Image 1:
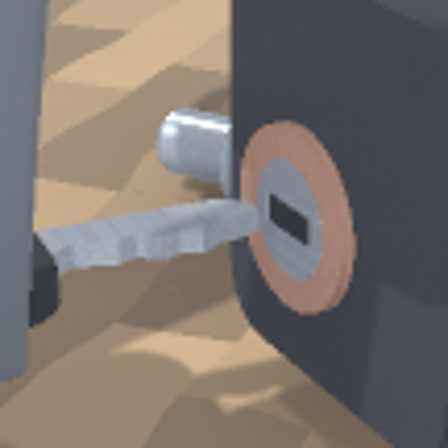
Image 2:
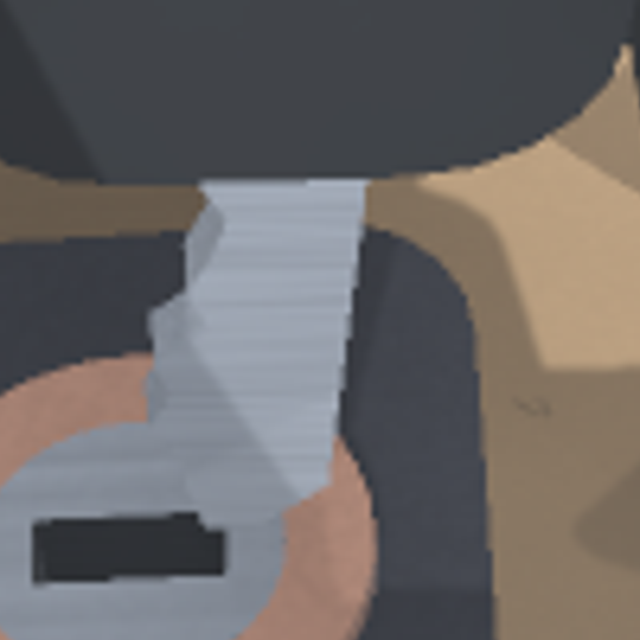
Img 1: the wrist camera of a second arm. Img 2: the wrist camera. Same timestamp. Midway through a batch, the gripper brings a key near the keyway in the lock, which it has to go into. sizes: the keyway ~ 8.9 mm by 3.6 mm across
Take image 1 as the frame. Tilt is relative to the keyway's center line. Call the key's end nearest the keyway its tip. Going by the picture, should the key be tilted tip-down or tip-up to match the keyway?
tip-up
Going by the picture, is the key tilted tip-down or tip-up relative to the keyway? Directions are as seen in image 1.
tip-down
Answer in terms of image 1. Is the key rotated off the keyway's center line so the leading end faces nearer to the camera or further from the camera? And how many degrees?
nearer, 8 degrees
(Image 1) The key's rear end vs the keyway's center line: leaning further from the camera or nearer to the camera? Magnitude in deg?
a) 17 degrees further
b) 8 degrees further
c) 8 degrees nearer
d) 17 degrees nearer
b
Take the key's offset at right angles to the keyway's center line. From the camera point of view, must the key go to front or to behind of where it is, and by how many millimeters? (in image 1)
To front, 5 mm
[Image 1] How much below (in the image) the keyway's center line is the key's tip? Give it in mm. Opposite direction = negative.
-1
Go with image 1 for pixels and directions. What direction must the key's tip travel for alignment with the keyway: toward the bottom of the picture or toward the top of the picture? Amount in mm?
down, 1 mm
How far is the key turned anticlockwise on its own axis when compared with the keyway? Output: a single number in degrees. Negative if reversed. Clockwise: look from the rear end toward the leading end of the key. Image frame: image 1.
3
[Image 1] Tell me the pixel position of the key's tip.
(254, 216)
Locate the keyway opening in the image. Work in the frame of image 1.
(288, 219)
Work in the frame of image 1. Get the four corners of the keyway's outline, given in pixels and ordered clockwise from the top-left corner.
(268, 191), (309, 219), (309, 248), (268, 219)
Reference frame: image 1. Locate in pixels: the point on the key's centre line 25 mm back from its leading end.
(41, 257)
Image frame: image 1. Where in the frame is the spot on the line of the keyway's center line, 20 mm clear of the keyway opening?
(128, 257)
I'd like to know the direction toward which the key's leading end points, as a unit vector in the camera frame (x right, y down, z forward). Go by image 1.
[0.90, -0.18, 0.38]
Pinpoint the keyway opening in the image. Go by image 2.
(129, 547)
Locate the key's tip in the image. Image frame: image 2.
(230, 501)
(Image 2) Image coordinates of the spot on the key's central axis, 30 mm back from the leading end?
(271, 59)
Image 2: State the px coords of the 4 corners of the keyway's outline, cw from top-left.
(33, 520), (227, 509), (228, 574), (30, 585)
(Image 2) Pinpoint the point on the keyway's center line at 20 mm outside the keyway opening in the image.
(77, 289)
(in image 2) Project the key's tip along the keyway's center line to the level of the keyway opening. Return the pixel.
(233, 522)
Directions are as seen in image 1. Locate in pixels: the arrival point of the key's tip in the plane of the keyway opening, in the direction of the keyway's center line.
(267, 213)
